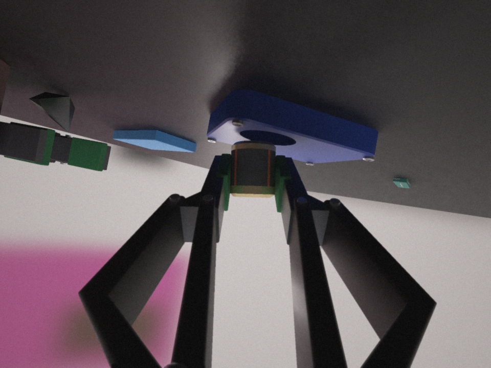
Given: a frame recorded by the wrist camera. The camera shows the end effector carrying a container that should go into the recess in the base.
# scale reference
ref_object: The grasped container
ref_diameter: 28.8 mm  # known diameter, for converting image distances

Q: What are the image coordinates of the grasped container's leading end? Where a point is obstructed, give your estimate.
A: (253, 144)
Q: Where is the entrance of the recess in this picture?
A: (267, 138)
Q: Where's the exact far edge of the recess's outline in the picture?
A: (266, 143)
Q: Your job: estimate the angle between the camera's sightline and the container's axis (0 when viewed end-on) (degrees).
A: 80°
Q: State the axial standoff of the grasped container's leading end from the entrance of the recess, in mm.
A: 3 mm
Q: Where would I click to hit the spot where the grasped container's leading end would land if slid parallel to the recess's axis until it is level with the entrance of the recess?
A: (254, 139)
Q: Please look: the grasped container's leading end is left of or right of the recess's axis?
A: left
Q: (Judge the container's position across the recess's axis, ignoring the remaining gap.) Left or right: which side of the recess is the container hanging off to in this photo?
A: left
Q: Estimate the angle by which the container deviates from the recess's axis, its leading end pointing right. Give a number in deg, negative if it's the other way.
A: -8
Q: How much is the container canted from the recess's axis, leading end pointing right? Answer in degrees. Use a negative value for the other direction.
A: -8
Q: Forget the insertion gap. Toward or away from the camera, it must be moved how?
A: Toward the camera
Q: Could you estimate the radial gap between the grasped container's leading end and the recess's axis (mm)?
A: 12 mm
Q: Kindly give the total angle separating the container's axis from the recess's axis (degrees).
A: 9°
